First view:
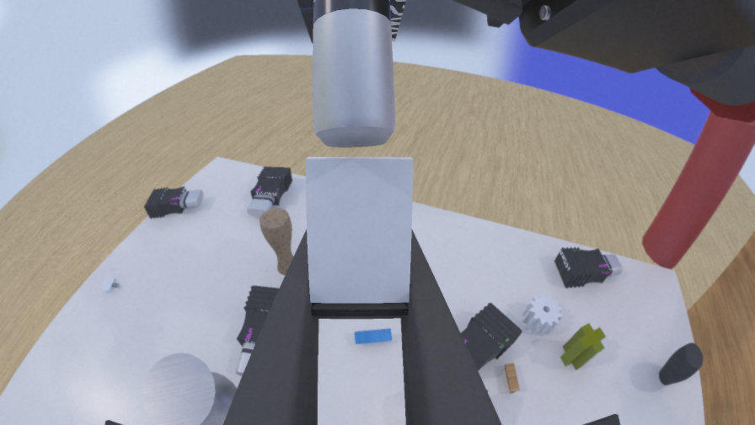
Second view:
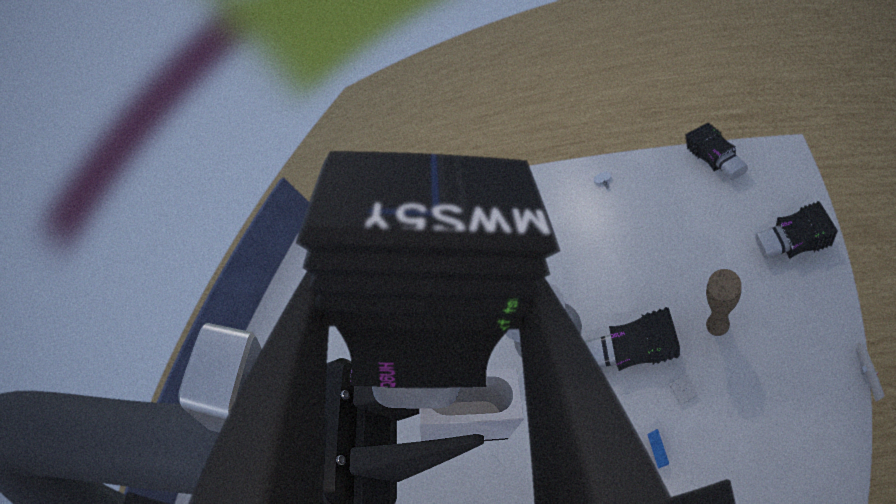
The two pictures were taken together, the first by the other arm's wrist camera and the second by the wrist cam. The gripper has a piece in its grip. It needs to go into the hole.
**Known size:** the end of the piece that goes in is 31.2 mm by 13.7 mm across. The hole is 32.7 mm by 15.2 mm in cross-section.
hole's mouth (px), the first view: x=359, y=158
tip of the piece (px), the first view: x=355, y=139
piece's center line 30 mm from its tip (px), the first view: x=352, y=3
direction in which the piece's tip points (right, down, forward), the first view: [0.03, 0.99, 0.10]
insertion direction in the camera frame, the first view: [-0.01, 0.99, 0.15]
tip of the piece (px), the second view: x=415, y=392
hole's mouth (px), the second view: x=470, y=395
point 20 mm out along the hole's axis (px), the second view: x=476, y=375
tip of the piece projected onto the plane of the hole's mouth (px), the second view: x=415, y=395
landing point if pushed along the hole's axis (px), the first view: x=355, y=156
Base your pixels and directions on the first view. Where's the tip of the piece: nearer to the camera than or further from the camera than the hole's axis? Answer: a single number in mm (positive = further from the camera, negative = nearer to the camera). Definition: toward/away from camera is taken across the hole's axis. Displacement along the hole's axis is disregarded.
-21
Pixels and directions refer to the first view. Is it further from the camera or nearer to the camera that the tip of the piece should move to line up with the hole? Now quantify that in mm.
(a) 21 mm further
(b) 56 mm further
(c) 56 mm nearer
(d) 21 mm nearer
a
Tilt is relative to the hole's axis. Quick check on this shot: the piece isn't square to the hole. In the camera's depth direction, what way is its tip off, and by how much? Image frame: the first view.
Toward the camera, 3°
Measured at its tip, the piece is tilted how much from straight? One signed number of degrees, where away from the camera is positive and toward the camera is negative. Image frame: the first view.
-3°
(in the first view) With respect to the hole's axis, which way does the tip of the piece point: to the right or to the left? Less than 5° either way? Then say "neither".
neither
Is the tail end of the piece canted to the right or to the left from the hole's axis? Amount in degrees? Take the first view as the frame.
left, 2°
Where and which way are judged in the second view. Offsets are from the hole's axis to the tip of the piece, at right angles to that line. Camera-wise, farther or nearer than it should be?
Nearer
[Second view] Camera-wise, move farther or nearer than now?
Farther
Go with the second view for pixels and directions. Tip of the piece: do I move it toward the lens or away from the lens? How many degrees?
Away from the lens, 3°
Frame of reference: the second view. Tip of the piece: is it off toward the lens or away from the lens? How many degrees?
Toward the lens, 3°
